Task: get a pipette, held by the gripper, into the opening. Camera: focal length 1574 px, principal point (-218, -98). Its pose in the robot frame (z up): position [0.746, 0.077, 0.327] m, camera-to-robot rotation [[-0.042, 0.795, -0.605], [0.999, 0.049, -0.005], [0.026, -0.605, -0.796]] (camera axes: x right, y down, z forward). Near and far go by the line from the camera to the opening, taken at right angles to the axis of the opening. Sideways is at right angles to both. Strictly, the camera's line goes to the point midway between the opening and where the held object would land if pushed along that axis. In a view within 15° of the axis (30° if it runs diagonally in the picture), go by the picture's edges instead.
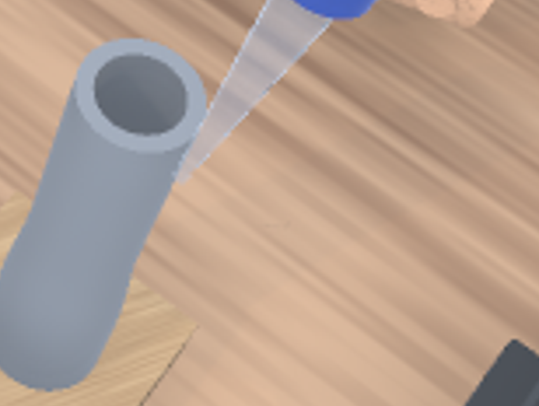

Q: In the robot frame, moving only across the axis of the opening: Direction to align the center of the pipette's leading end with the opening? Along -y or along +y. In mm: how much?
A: 4.0 mm -y

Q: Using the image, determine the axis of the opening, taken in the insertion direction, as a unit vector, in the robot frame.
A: [0.00, 0.00, -1.00]

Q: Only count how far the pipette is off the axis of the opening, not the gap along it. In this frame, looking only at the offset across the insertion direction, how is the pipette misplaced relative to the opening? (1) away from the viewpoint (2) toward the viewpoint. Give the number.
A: 2

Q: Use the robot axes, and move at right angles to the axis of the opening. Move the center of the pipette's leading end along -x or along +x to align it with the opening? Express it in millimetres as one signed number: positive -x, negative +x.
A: +15.1

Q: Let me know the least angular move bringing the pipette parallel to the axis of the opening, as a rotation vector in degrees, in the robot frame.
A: [10, 6, 0]

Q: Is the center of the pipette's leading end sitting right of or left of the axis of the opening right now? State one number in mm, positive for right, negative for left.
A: +10.2

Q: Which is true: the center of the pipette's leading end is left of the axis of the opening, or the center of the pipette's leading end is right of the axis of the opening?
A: Right

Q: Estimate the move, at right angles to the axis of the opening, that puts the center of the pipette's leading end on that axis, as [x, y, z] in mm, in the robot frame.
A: [-15.1, -4.0, 0.0]

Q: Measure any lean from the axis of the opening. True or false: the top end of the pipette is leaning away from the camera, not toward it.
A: True

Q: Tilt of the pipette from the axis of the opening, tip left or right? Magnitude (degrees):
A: 6° left

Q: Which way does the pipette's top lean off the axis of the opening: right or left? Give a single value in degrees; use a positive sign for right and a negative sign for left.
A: +6
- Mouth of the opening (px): (140, 94)
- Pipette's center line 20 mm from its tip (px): (233, 102)
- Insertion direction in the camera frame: [-0.03, 0.60, 0.80]
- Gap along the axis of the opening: 1.1 mm
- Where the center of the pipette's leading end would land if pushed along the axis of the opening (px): (176, 182)
